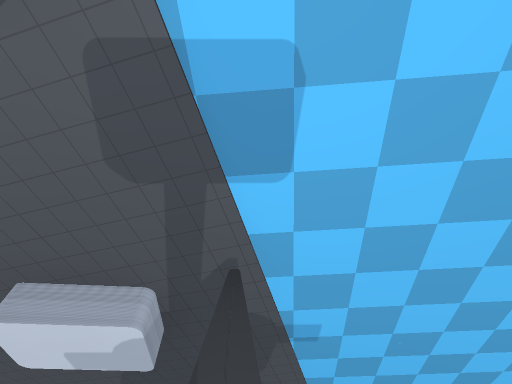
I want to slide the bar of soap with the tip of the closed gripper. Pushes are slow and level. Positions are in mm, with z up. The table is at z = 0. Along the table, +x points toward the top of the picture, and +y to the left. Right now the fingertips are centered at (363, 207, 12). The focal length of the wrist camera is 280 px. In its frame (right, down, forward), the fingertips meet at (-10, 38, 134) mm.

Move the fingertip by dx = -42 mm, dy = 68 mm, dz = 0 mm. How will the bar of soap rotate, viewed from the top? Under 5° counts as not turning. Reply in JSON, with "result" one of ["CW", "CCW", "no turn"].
{"result": "no turn"}

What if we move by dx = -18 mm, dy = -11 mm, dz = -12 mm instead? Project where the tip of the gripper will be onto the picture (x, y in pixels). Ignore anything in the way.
(257, 274)
